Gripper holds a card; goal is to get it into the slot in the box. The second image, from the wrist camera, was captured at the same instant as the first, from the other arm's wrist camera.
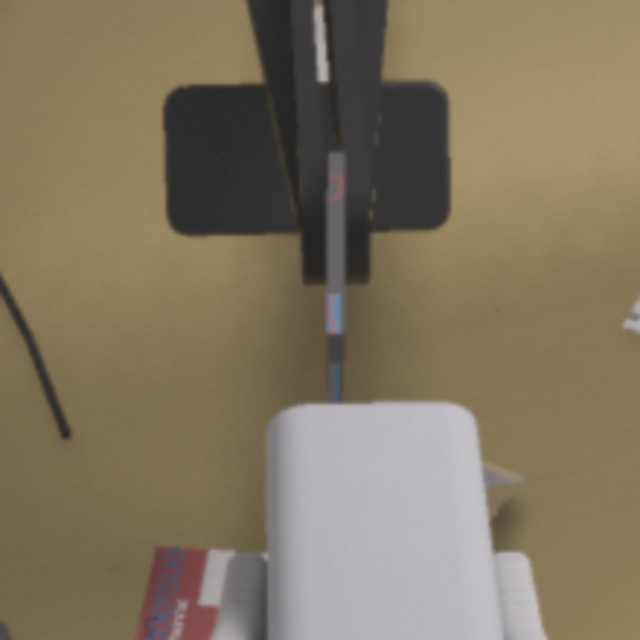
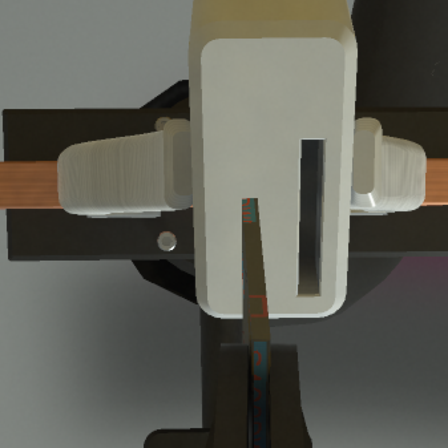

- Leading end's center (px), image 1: (335, 396)
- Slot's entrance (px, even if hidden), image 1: (416, 493)
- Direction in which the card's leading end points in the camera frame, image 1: [0.02, 0.75, -0.66]
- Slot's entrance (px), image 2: (310, 220)
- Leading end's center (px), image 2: (249, 274)
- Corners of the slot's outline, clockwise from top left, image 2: (301, 140), (323, 140), (318, 295), (297, 295)
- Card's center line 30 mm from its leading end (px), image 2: (260, 411)
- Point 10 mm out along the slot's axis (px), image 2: (313, 251)
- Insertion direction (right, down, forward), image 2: [0.00, -0.58, 0.81]
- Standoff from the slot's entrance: 1.58 cm
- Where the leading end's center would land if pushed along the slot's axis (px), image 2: (248, 223)
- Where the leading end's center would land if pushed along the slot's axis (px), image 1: (339, 493)
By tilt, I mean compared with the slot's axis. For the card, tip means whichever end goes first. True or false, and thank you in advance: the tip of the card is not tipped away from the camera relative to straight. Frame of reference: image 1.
False
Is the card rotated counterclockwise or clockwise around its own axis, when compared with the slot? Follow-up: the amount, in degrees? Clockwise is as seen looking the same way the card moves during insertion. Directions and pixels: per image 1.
0°
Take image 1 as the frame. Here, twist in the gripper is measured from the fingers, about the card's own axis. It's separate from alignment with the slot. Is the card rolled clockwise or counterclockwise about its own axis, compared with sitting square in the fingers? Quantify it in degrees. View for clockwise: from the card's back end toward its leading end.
0°
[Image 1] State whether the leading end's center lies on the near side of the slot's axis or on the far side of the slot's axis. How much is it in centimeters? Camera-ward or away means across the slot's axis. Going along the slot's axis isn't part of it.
Near side, 0.10 cm
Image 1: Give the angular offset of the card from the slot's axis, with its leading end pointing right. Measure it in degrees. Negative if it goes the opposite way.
-2
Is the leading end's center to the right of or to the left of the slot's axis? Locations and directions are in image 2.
Left
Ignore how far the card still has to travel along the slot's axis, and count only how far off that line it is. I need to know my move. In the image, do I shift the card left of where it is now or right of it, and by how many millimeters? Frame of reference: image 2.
Right of it, 9.2 mm
